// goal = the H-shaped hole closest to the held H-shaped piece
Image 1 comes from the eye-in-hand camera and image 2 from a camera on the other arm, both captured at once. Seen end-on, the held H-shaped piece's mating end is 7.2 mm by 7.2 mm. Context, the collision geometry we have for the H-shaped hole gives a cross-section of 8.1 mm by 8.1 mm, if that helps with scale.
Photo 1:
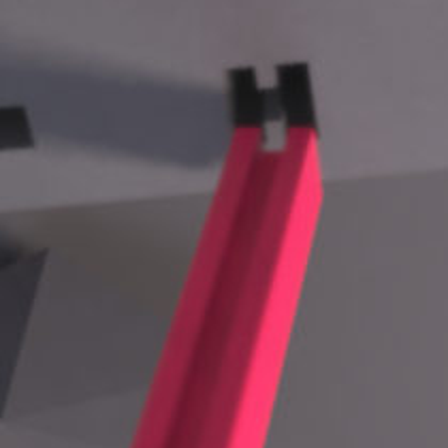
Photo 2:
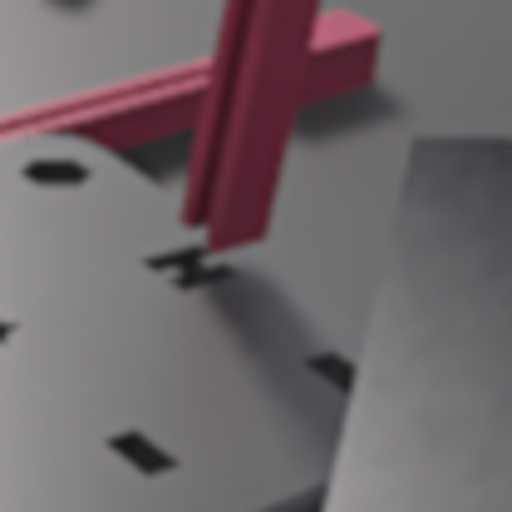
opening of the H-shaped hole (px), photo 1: (270, 104)
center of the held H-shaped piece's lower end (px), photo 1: (279, 162)
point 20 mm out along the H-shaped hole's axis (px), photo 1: (270, 218)
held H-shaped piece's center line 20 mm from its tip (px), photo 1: (245, 282)
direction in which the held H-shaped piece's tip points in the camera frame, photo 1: [0.00, -0.65, 0.76]
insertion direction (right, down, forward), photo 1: [-0.15, -0.64, 0.75]
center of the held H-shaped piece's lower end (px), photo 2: (222, 230)
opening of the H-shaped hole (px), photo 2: (191, 267)
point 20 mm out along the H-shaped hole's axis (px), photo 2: (207, 105)
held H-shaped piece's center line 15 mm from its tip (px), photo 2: (247, 119)
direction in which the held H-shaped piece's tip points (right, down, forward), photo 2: [-0.27, 0.85, 0.46]
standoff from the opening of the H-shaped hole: 3 mm
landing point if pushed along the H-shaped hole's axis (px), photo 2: (219, 257)
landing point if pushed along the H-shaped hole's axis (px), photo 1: (279, 144)
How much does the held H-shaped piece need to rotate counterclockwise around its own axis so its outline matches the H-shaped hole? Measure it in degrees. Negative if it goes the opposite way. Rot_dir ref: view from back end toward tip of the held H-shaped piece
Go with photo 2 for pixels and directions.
1.2
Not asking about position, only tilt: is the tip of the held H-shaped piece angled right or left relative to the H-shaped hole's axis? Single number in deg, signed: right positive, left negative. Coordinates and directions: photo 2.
-5.1
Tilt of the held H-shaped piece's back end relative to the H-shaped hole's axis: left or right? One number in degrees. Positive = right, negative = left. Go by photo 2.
5.1
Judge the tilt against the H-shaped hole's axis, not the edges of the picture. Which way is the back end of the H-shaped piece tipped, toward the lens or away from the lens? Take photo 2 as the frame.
Toward the lens
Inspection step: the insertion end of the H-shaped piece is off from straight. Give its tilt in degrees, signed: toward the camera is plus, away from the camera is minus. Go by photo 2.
-6.9°
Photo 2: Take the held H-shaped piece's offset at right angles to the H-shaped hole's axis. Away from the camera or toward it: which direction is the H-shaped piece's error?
Away from the camera.
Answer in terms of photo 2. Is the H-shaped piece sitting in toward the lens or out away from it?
out
